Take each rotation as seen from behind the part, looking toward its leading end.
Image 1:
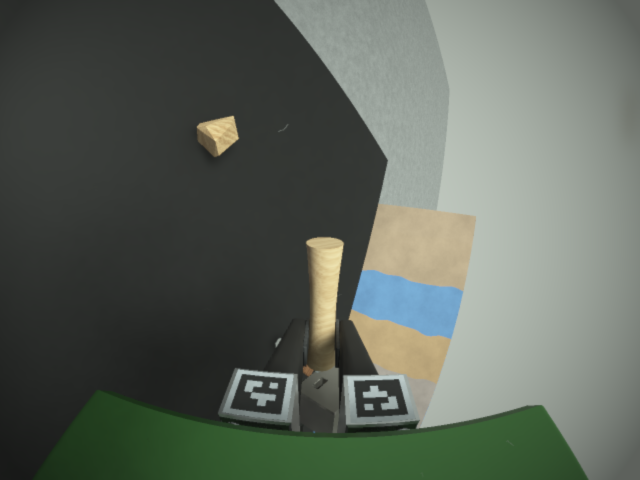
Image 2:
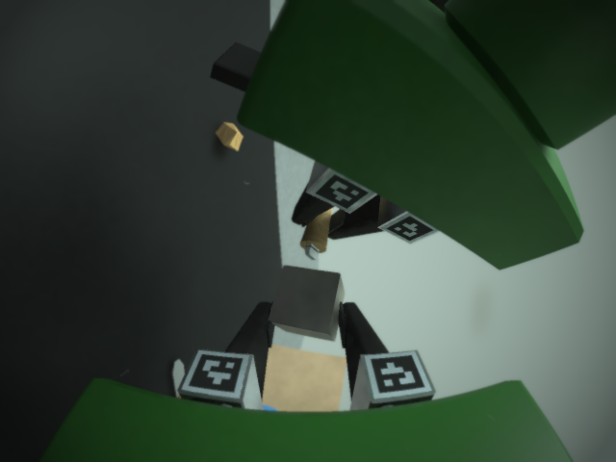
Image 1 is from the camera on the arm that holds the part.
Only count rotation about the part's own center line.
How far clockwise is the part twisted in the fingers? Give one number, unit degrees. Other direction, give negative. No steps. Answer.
-30
